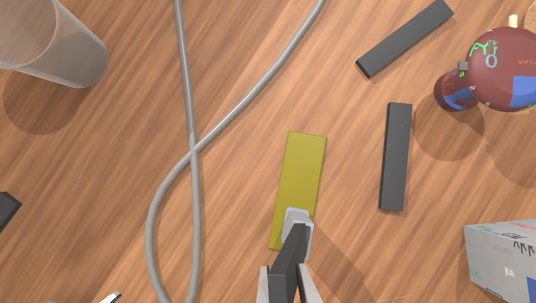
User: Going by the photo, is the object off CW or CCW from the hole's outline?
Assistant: It's off 13.1° CCW.
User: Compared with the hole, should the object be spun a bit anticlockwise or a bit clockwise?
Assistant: clockwise
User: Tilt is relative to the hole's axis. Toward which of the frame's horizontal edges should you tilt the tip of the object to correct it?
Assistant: Toward the bottom edge
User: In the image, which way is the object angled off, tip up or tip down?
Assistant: Tip up
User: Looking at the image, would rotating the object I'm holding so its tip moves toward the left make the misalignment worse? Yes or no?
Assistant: No
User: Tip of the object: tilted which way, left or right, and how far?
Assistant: 10.5° to the right
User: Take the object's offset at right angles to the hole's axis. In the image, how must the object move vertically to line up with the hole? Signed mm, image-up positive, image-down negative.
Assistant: -2.6 mm
